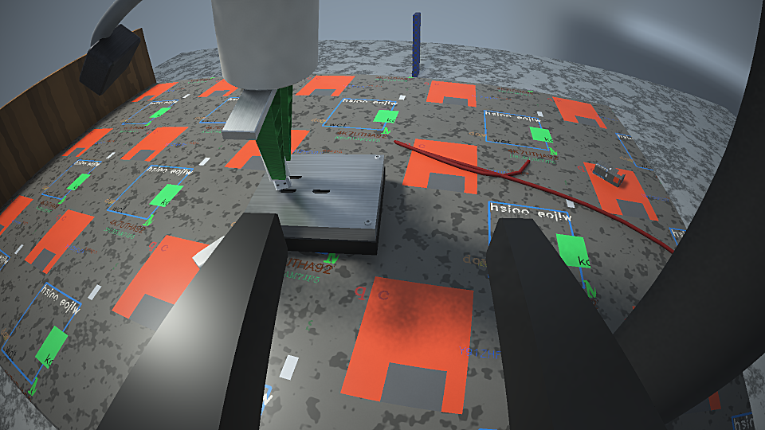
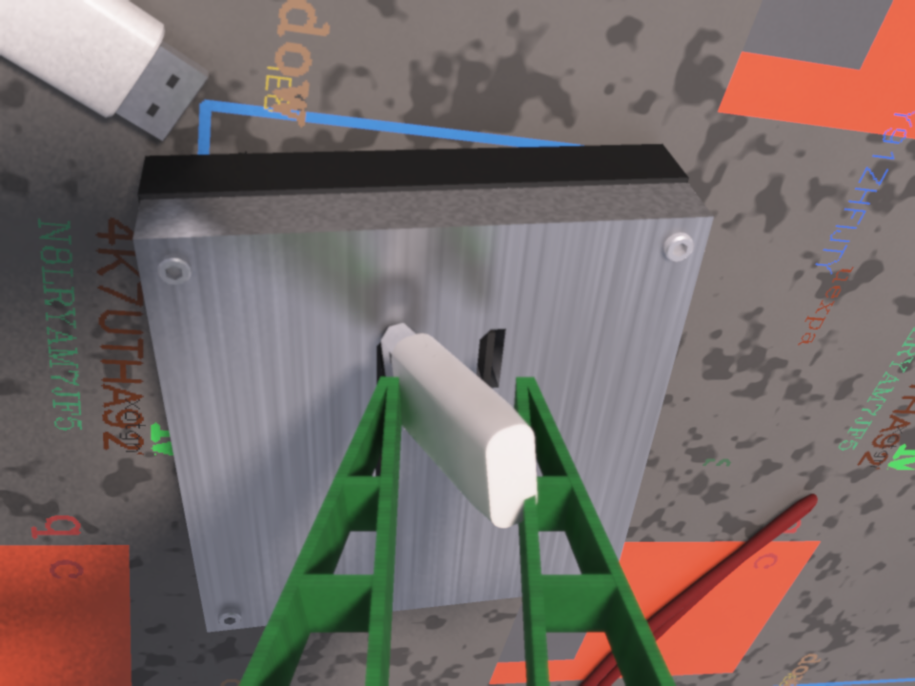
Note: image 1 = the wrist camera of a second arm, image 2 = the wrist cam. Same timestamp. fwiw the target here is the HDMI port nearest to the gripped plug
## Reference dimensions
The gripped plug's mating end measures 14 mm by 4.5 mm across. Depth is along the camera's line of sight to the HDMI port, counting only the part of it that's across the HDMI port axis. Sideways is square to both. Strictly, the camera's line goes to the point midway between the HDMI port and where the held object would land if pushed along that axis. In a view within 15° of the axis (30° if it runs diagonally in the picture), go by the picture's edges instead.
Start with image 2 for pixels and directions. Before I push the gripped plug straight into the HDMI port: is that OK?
Not yet. Tilt the gripped plug's rear end 18° left and 12° to the far side, pivoting on its leading end. Turn it 4° clockwise, as seen from its rear end. Move the gripped plug 1.2 mm left and 2.8 mm to the far side. Then guide it straight in.
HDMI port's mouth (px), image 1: (287, 190)
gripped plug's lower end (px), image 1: (283, 188)
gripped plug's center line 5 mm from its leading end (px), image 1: (281, 182)
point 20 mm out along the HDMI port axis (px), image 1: (282, 170)
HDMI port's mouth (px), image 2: (389, 366)
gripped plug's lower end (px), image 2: (395, 360)
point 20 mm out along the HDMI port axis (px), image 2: (403, 443)
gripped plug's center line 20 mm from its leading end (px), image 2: (444, 409)
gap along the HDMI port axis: 2.2 mm
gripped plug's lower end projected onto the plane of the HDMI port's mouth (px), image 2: (393, 353)
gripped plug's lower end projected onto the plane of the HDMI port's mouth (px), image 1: (284, 190)
